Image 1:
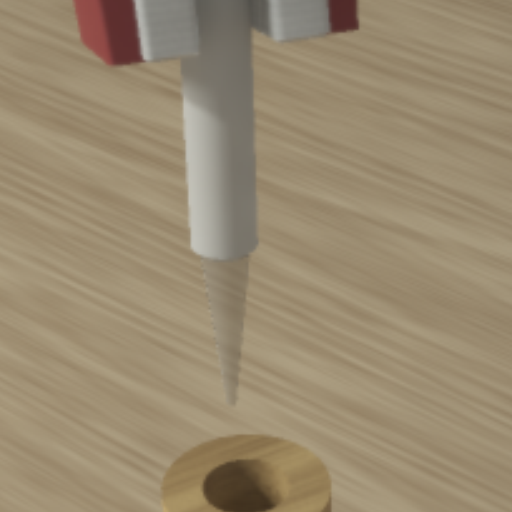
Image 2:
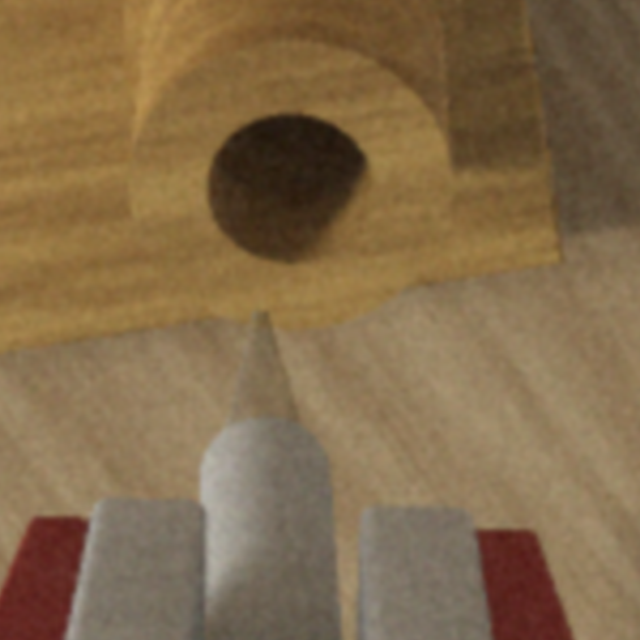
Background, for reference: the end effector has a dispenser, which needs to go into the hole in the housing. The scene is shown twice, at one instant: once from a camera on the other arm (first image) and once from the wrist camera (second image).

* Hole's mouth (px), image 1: (246, 486)
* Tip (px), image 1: (231, 404)
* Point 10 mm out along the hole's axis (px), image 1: (243, 436)
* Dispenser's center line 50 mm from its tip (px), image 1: (217, 75)
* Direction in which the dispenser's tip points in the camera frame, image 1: [0.00, 0.77, 0.64]
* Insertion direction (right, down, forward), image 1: [0.01, 0.71, 0.70]
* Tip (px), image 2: (260, 318)
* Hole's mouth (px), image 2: (290, 189)
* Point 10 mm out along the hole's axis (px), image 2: (288, 248)
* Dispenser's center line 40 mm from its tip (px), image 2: (269, 571)
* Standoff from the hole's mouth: 18.0 mm
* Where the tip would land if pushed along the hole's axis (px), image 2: (264, 210)
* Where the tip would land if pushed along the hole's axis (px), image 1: (237, 496)

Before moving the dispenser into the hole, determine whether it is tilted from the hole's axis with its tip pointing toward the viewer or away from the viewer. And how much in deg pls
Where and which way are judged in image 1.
Toward, 5°

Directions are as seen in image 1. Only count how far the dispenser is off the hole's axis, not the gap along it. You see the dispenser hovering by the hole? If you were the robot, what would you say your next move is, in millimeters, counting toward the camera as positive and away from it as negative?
-2.4 mm

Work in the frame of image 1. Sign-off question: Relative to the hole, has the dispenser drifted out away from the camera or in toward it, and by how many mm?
In toward the camera, 2.4 mm

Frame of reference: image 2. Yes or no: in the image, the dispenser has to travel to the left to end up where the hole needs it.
No

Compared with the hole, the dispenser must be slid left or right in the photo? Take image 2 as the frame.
Right
